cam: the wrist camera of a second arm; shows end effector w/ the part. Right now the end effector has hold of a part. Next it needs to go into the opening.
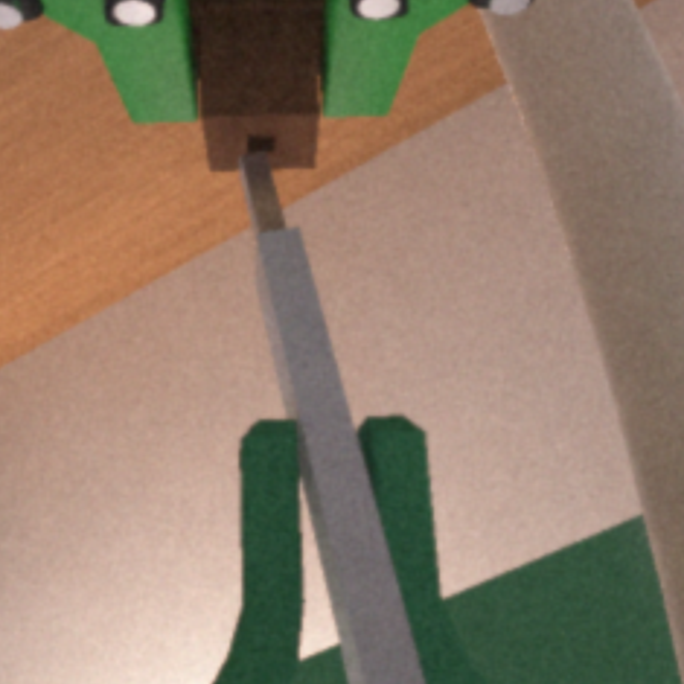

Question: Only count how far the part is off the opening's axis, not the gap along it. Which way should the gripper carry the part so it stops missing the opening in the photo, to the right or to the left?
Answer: It should carry it to the right.
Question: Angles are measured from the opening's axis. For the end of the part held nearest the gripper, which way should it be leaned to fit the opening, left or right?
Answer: left
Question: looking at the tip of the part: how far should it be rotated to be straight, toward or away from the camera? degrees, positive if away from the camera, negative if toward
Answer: -10°
